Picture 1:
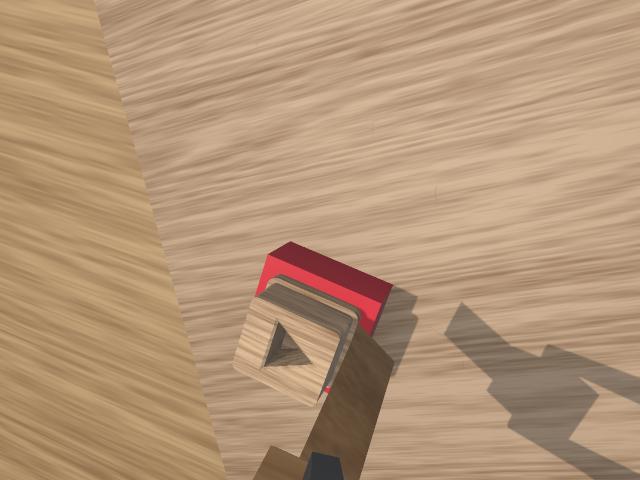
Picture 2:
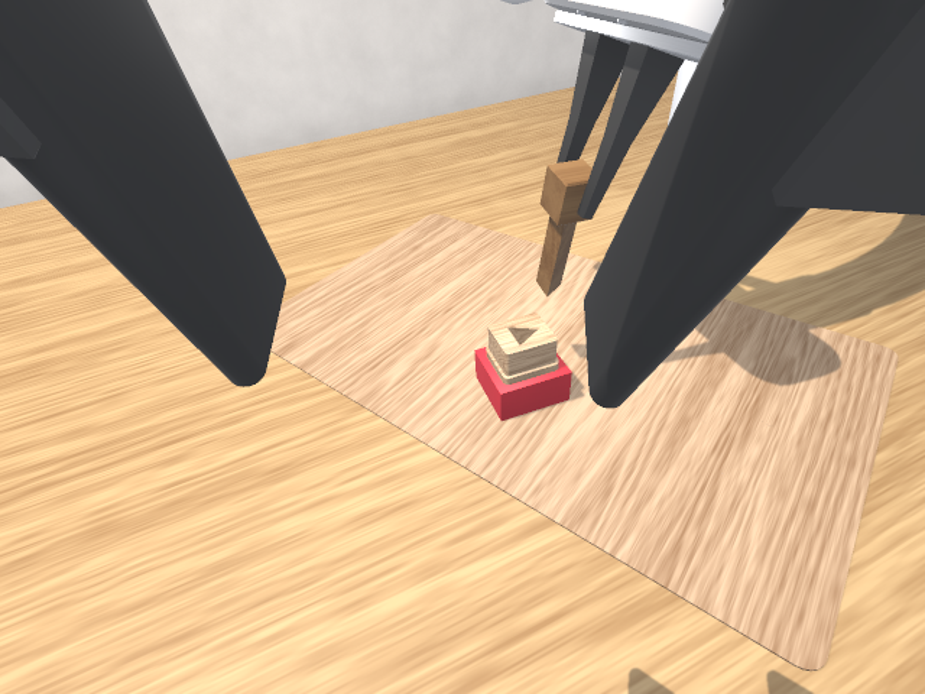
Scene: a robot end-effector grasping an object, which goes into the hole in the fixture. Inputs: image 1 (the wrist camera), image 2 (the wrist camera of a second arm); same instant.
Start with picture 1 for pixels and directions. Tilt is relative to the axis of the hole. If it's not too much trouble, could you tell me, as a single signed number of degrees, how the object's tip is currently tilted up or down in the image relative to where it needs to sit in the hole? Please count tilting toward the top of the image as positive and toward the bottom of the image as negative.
+11°
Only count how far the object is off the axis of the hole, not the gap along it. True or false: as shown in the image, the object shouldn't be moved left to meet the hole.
False
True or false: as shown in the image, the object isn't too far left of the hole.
True
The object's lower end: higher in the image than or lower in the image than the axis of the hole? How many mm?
Higher, 11.4 mm
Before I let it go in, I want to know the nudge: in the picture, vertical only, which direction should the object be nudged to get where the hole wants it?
Down
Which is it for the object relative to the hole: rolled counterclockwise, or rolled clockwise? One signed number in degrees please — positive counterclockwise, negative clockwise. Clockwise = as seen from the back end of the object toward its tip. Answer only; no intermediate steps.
1
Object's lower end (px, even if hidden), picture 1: (366, 348)
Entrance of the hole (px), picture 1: (283, 352)
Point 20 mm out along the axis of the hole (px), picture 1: (261, 376)
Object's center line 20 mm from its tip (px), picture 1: (351, 388)
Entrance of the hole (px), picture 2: (522, 332)
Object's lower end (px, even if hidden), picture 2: (547, 288)
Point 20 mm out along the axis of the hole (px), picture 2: (522, 307)
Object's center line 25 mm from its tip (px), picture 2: (554, 258)
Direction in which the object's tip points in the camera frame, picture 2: [-0.05, 0.65, 0.76]
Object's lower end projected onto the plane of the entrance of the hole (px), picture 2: (546, 303)
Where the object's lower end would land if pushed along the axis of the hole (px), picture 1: (375, 334)
